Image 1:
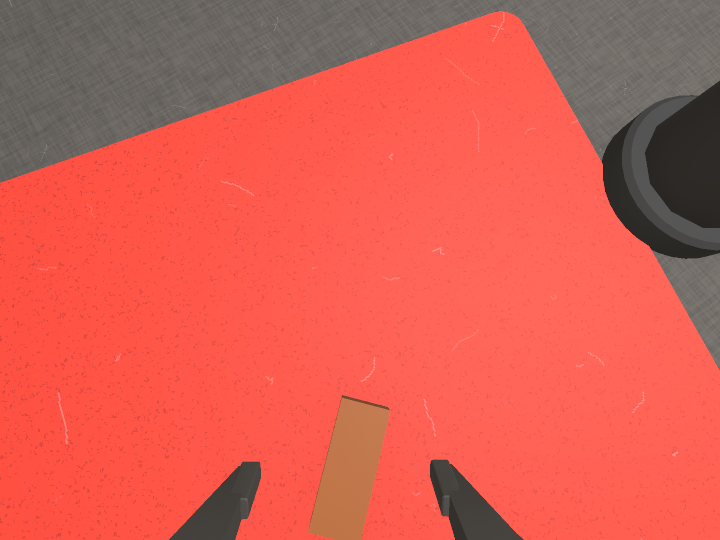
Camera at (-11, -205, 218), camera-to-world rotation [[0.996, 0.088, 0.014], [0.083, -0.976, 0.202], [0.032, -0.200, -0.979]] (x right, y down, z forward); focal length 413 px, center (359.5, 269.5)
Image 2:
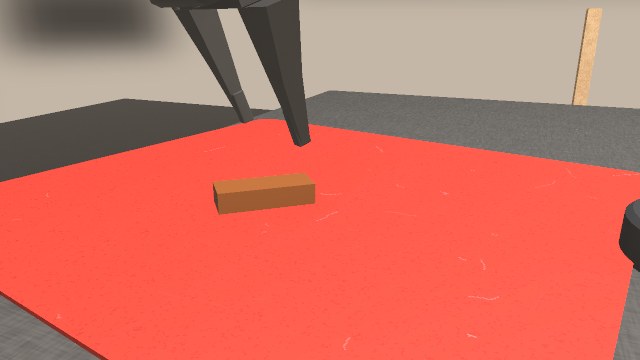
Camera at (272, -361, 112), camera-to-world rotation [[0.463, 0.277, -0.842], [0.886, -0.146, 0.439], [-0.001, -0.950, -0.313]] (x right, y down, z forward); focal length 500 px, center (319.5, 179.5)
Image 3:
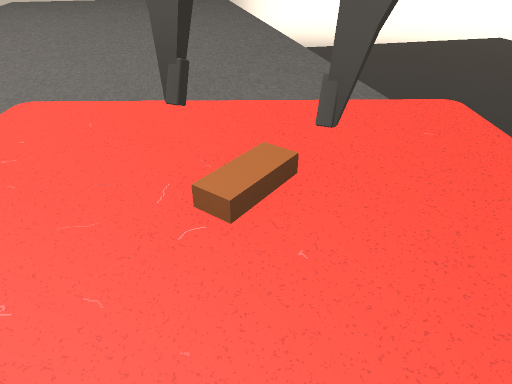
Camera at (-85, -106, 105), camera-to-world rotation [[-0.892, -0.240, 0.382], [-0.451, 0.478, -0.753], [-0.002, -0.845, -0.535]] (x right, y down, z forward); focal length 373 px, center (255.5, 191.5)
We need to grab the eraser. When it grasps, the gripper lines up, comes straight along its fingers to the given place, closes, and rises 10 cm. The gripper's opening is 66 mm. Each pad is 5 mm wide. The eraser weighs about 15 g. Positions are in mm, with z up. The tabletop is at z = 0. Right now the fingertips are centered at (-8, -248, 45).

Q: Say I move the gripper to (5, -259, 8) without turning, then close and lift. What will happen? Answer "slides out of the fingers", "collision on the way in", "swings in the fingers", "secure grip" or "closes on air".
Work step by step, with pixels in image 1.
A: Open fingertips: (300, 474) and (440, 472)
Their height above the table: 8 mm
Way in: clear.
The fingers overlap it by 6 mm from their tips.
Width at the pads: 24 mm
Once gripped, the pads press on it about 5° from head-on.
Weight: about 15 g
Center of mass: (350, 465)
The pads can hold that.
Answer: secure grip

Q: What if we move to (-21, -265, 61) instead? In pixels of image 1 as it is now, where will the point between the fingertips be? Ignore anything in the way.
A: (301, 529)

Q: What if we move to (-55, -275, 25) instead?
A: (228, 514)

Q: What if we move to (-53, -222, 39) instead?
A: (244, 388)

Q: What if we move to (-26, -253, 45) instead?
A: (298, 479)

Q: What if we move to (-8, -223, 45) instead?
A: (351, 401)

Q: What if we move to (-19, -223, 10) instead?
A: (327, 391)
